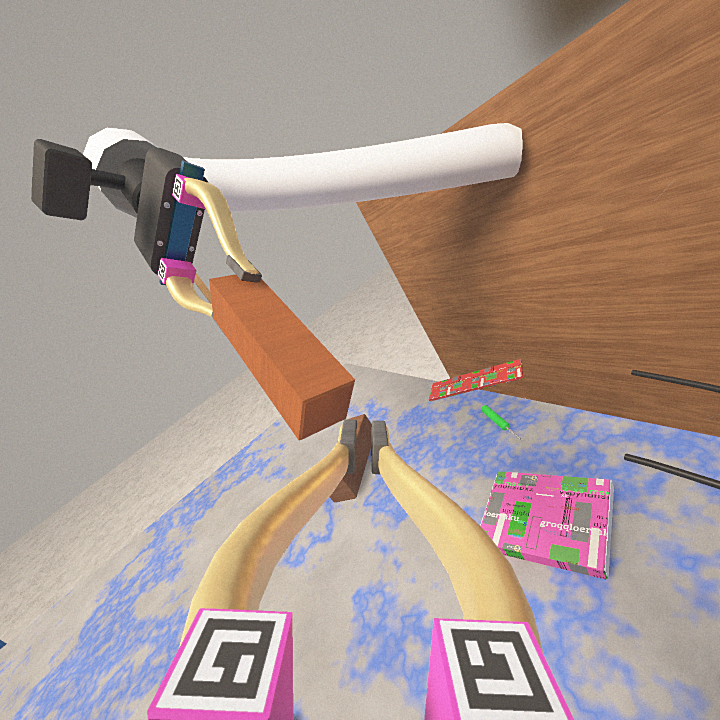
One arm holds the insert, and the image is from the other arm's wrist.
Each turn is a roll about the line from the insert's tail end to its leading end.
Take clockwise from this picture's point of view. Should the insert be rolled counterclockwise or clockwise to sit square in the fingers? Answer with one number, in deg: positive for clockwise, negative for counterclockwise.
19
